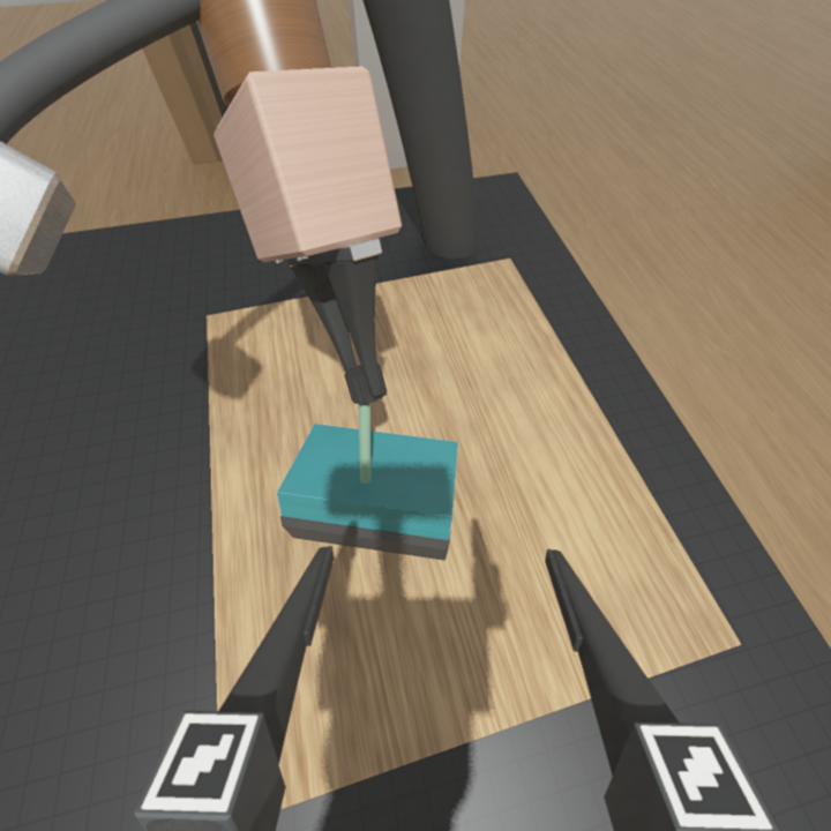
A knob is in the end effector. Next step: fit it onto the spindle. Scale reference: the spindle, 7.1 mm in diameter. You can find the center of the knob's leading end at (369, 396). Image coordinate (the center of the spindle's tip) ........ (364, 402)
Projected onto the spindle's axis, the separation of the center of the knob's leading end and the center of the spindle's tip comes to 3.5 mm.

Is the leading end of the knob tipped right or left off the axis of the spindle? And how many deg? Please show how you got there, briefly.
Leading end at (369, 396)
10 mm back along its center line: (365, 380)
If it were straight, that would be at (369, 381)
The difference has a component of 4.3 px left
At about 1.75 px/mm, that's 4.3 / 1.75 = 2.5 mm
Its tail end leans asin(2.5 / 10) = 14° that way, so its leading end points right
=> Right, 14°

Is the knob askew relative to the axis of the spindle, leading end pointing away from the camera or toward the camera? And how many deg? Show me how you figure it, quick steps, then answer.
Leading end at (369, 396)
10 mm back along its center line: (365, 380)
If it were straight, that would be at (369, 381)
The difference has a component of 1.8 px away from the camera
At about 0.91 px/mm, that's 1.8 / 0.91 = 2.0 mm
Its tail end leans asin(2.0 / 10) = 12° that way, so its leading end points toward the camera
=> Toward, 12°

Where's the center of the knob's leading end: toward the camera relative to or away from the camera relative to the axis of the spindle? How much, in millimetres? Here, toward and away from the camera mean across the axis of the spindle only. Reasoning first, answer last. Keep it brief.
Leading end at (369, 396), spindle at (364, 402)
Gap along the axis ≈ 3.5 mm
Pushed straight on, it lands at (369, 401)
Its miss has a component of 0.9 px away from the camera
Scale that way ≈ 0.95 px/mm
Offset = 0.9 / 0.95 = 0.9 mm
=> Away, 0.9 mm
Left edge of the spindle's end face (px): (358, 402)
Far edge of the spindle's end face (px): (364, 399)
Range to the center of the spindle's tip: 24.8 cm
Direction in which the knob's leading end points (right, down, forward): [0.21, 0.88, 0.43]
